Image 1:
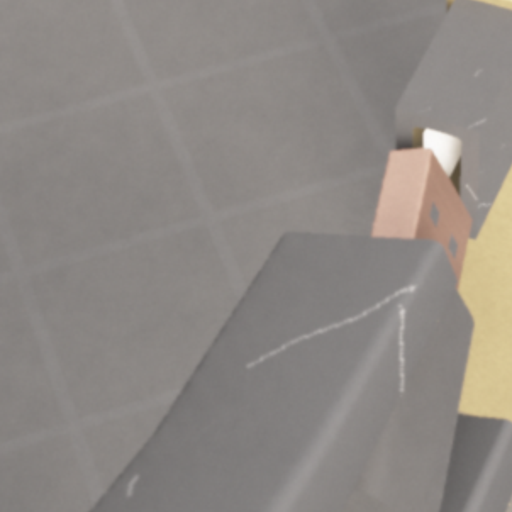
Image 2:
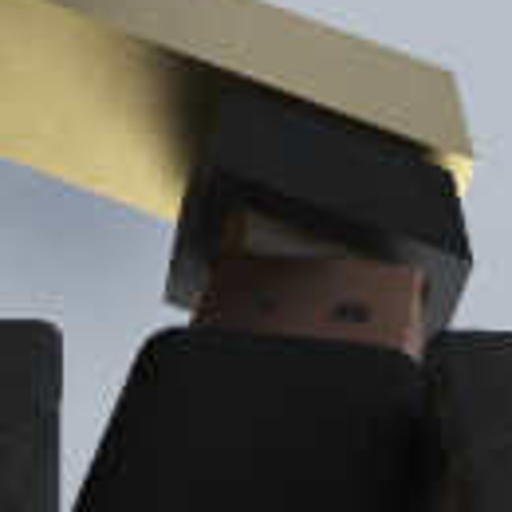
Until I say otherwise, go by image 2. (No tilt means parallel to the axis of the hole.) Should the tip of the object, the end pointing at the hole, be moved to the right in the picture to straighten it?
No
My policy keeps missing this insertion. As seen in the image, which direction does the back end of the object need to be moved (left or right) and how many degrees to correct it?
Right, 9.0 degrees
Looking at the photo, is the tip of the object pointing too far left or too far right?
It's pointing too far right.
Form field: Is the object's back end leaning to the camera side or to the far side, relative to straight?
The back end leans 8.7° to the far side.
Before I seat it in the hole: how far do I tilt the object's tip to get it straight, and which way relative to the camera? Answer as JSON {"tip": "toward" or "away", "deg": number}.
{"tip": "away", "deg": 8.7}
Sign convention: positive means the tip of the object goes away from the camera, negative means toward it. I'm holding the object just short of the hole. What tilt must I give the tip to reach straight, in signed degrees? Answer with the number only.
8.7
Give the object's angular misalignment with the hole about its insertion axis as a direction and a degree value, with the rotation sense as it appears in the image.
anticlockwise 19.1 deg
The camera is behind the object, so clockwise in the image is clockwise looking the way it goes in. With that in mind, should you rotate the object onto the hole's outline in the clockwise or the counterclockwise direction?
Rotate it in the clockwise direction.
